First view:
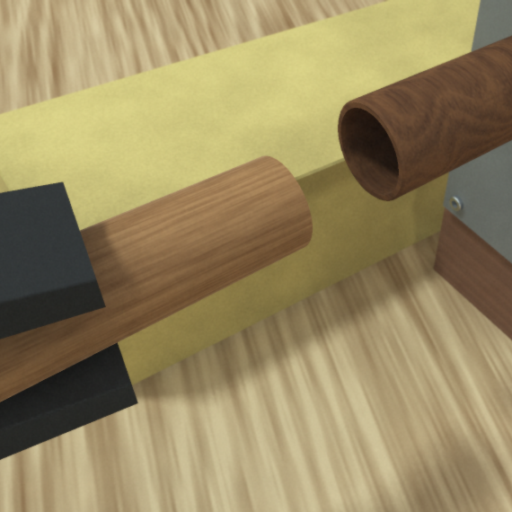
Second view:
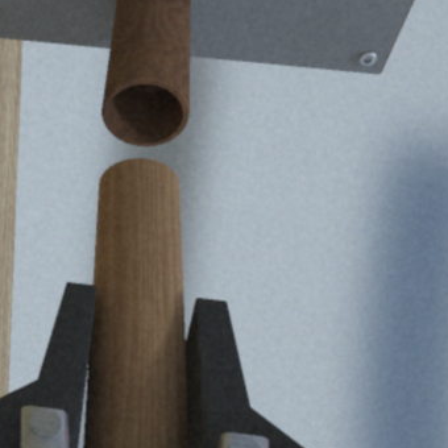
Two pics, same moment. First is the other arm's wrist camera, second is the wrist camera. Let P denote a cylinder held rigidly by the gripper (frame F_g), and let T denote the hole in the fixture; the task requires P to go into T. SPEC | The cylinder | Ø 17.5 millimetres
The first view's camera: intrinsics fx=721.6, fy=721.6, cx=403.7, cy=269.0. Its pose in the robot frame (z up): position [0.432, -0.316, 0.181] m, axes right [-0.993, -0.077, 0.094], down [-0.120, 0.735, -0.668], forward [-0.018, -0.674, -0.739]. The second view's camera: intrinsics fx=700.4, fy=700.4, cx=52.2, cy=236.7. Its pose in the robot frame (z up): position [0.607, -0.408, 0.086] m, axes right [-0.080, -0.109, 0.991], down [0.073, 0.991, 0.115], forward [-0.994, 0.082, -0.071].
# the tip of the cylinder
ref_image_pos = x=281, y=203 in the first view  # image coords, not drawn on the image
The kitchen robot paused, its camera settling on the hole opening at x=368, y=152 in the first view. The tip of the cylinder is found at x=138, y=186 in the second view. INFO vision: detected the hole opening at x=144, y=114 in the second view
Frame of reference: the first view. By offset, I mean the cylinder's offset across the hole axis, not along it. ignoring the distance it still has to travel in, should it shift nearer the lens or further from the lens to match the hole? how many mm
further from the lens, 2 mm
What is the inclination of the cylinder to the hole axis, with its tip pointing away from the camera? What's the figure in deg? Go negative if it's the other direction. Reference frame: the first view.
4
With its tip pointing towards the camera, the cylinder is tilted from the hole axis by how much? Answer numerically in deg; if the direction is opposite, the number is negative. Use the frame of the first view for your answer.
-4
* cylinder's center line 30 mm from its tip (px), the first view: x=122, y=275
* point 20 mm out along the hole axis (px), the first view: x=281, y=192
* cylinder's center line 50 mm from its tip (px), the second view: x=136, y=397
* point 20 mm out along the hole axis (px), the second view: x=140, y=173
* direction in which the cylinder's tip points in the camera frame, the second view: [0.08, -0.78, 0.62]
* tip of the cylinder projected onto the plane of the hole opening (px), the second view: x=143, y=122
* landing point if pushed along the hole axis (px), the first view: x=376, y=159
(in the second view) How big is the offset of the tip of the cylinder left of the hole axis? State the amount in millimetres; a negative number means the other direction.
0
